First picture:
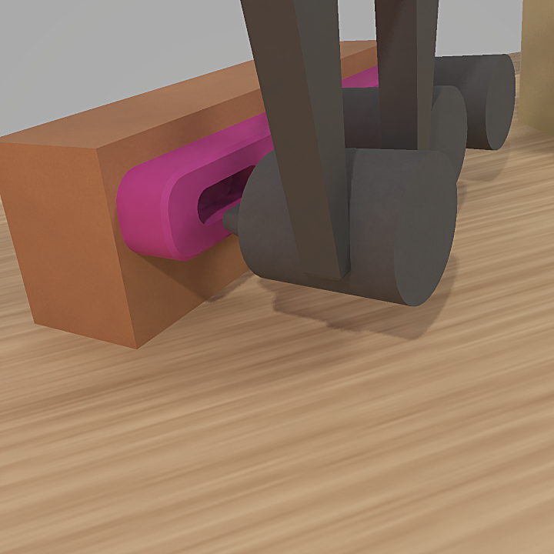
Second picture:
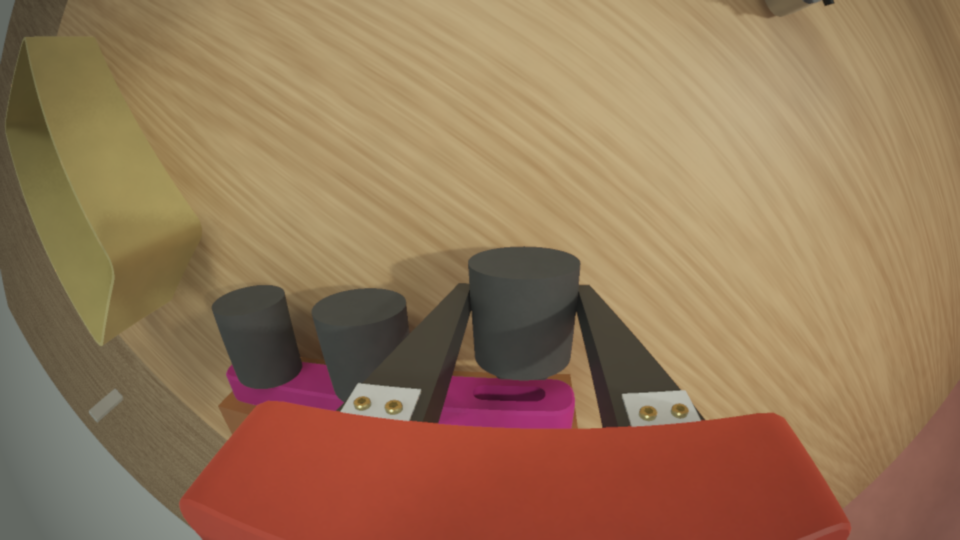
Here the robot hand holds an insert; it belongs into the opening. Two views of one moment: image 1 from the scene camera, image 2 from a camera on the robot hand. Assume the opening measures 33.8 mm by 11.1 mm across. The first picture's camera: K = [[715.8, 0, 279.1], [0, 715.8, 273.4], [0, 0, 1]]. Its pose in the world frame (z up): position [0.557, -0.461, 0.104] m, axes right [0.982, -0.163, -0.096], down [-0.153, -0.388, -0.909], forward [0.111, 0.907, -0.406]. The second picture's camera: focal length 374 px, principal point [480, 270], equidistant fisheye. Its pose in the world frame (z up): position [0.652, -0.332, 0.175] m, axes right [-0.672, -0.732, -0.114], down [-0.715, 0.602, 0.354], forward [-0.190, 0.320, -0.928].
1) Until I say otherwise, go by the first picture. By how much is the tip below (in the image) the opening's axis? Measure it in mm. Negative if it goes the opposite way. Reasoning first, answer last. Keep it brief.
Tip at [245, 209], opening at [231, 194]
Gap along the axis ≈ 8.7 mm
Pushed straight in, it lands at [221, 206]
Its miss has a component of 13.3 px down in the image
Scale that way ≈ 3.37 px/mm
Offset = 13.3 / 3.37 = 3.9 mm
So: 3.9

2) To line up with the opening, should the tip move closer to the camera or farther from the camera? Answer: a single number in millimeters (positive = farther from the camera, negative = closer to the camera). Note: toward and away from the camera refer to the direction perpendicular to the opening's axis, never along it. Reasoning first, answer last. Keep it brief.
The first picture: tip at [245, 209], opening at [231, 194]
The second picture: tip at [522, 376], opening at [509, 393]
Let g be the gap along the axis, d the offset away from the first picture's camera, and s the offset downward in the first picture
s ≈ 3.9 mm
In the first picture it looks 4.5 mm out along the axis: 0.82 g + 0.57 d - 0.01 s = 4.5
In the second picture it looks 5.8 mm across the axis (right is positive): -0.91 d + 0.41 s = 5.8
Solving: g = 8.7 mm, d = -4.6 mm
So: 4.6

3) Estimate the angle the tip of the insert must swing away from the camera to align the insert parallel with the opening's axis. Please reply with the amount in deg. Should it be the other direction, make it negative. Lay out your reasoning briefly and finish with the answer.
If it were straight, the insert would be seen about 56° from end-on
It's seen about 56° from end-on
Its back end leans 56 - 56 = 0°
So: 0

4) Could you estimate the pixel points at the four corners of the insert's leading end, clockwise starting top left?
[221, 213], [266, 187], [267, 205], [224, 231]

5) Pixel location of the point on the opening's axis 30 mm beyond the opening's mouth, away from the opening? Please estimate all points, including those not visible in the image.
[319, 202]

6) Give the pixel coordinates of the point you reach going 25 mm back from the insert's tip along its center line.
[321, 217]

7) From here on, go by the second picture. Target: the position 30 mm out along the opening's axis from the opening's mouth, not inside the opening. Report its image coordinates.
[509, 338]

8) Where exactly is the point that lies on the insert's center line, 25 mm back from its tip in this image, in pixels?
[523, 328]

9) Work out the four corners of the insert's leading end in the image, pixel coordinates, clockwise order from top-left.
[497, 372], [547, 373], [547, 380], [496, 379]

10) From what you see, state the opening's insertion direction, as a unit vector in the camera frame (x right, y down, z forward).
[0.03, 0.94, 0.35]

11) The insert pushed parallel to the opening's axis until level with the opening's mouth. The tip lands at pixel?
[521, 391]

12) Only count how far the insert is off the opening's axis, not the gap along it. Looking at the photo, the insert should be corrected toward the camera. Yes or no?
Yes

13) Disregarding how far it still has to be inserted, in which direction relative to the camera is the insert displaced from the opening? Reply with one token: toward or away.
away
